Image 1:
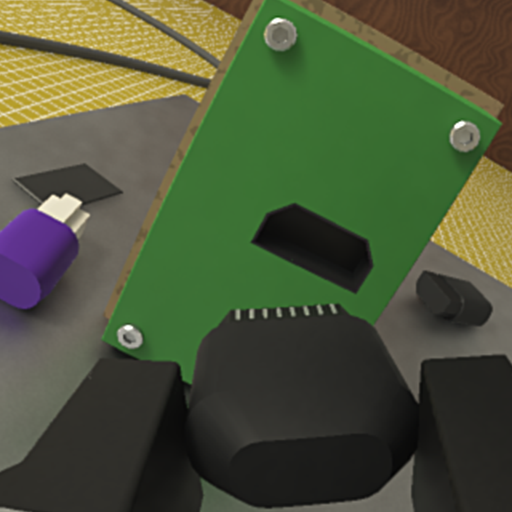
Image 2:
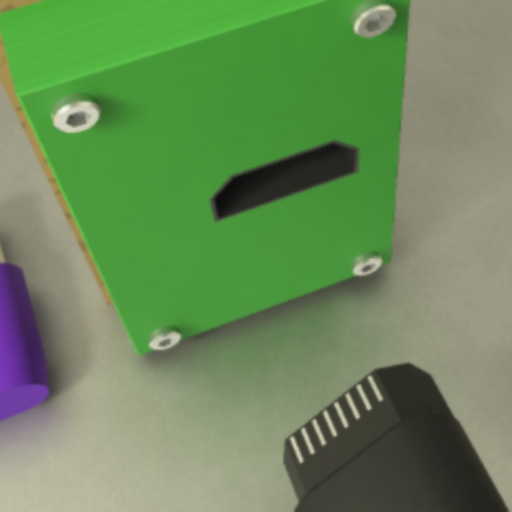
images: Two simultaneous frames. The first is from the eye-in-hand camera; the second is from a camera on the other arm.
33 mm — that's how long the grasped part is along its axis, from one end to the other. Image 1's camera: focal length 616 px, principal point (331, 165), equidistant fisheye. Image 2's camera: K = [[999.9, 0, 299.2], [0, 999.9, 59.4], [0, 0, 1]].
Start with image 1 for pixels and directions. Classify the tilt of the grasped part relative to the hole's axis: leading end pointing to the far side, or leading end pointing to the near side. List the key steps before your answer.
If it were straight, the grasped part would be seen about 32° from end-on
It's seen about 23° from end-on
Its rear end leans 32 - 23 = 9° to the near side, so its leading end points to the far side
Answer: far side
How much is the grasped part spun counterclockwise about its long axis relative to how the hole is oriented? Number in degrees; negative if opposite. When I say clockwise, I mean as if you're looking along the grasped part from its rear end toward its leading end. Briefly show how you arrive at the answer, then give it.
Across its leading end, its midline runs from (209, 341) to (361, 332)
Matched to the hole, that would run from (216, 305) to (352, 366)
So it's rolled about 30° counterclockwise
Answer: +30
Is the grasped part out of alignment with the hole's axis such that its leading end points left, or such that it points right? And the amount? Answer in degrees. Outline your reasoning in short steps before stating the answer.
Leading end at (286, 337)
30 mm back along its center line: (308, 455)
If it were straight, that would be at (271, 494)
The difference has a component of 34.6 px right
At about 10.38 px/mm, that's 34.6 / 10.38 = 3.3 mm
Its rear end leans asin(3.3 / 30) = 6° that way, so its leading end points left
Answer: 6° left
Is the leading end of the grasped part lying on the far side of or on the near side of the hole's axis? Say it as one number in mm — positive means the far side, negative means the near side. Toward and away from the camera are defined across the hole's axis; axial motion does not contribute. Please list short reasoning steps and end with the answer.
Image 1: leading end at (286, 337), hole at (317, 245)
Image 2: leading end at (348, 412), hole at (285, 177)
Let g be the gap along the axis, d the offset away from image 1's camera, and s the offset to the right in image 1
s ≈ -4.2 mm
In image 1 it looks 13.0 mm out along the axis: 0.4 g + 0.91 d + 0.04 s = 13.0
In image 2 it looks 30.6 mm out along the axis: 0.87 g + 0.47 d - 0.14 s = 30.6
Solving: g = 35.0 mm, d = -0.9 mm
Answer: -0.9
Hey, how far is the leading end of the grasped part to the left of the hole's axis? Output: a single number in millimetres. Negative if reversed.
+4.2
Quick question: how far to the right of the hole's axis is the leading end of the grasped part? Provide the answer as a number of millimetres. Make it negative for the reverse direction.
-4.2
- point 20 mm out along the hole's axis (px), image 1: (316, 295)
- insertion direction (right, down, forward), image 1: [-0.01, -0.28, 0.96]
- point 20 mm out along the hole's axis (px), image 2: (335, 296)
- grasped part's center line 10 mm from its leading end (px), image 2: (381, 483)
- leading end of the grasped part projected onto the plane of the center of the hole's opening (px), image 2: (259, 190)
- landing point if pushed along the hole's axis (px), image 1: (296, 240)
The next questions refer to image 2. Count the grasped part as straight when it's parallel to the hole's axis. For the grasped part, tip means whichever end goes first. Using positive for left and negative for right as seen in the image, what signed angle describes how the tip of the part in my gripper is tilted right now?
3°
